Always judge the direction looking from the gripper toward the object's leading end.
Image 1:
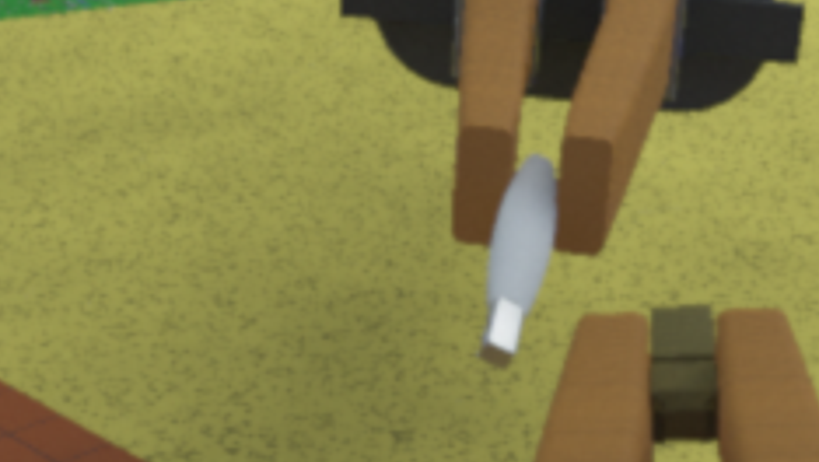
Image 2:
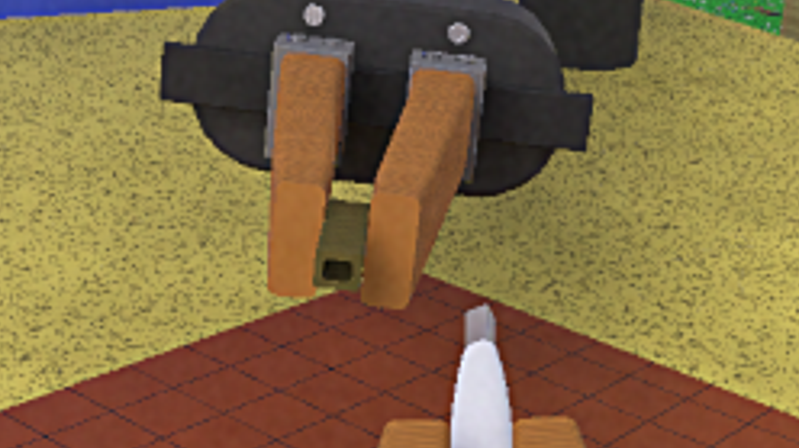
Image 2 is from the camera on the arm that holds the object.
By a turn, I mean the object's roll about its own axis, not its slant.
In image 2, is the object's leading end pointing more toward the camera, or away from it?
away

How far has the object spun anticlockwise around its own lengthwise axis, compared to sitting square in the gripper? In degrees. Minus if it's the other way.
23

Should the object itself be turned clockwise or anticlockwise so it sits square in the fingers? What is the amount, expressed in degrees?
clockwise, 23°
